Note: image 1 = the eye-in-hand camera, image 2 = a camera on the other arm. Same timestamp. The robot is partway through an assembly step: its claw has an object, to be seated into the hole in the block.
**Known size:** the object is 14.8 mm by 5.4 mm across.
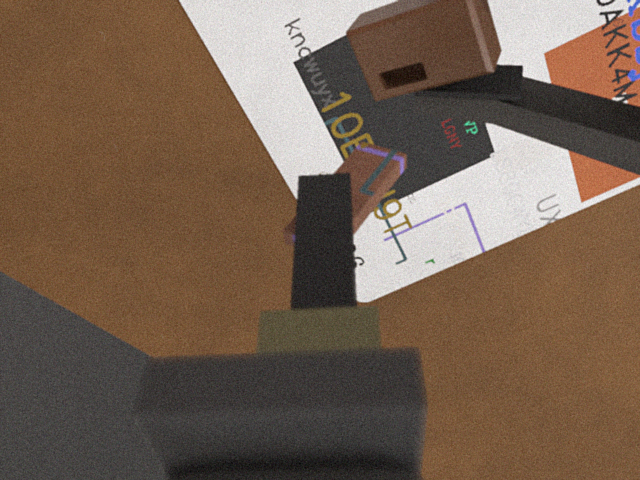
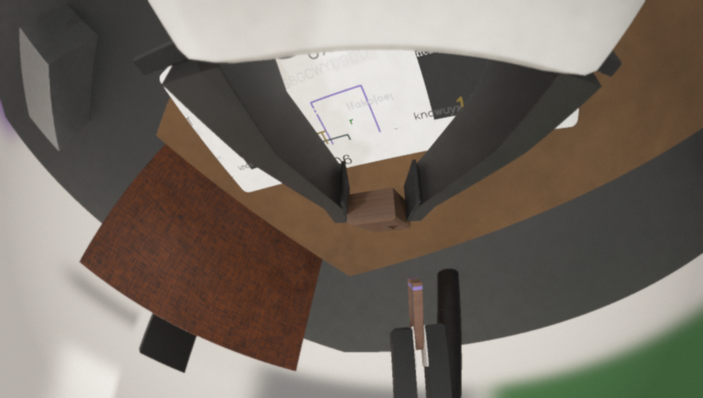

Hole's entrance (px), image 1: [402, 76]
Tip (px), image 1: [383, 154]
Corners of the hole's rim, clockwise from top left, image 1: [377, 73], [421, 61], [428, 79], [384, 90]
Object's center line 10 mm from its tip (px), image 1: [367, 173]
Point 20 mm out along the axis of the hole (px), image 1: [383, 108]
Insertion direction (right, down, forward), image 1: [0.37, -0.66, 0.65]
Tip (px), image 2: [414, 279]
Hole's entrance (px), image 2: [395, 227]
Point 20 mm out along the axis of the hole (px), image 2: [398, 261]
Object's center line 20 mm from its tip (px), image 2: [415, 312]
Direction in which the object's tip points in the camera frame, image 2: [-0.08, -0.99, 0.07]
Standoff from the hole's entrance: 31 mm
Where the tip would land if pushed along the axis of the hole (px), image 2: [410, 225]
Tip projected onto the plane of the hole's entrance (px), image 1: [412, 100]

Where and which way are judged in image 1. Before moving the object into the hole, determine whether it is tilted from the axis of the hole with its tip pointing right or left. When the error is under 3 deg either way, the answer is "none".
Right

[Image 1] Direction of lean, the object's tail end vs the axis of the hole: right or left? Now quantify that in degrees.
8.2 deg left

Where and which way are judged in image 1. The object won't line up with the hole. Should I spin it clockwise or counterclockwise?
Spin it 22.2° counterclockwise.

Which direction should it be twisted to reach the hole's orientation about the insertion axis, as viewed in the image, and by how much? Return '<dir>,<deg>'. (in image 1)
counterclockwise,22.2

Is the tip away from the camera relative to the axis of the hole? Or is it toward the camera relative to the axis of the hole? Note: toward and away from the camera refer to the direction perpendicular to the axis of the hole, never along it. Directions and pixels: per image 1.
Away

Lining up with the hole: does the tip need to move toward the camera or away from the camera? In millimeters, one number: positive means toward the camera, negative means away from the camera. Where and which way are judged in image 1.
6

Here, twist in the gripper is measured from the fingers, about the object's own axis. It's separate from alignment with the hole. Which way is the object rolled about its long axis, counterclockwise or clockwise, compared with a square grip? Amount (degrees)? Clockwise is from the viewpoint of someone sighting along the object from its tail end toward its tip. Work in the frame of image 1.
0.2 deg clockwise

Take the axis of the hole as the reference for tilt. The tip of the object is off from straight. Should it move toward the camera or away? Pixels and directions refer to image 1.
away

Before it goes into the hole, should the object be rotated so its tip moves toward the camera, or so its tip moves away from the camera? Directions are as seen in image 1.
It should be rotated so its tip moves away from the camera.

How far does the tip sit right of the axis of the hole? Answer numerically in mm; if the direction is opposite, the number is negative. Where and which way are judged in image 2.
9

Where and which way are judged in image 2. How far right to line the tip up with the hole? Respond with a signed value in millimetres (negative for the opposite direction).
-9
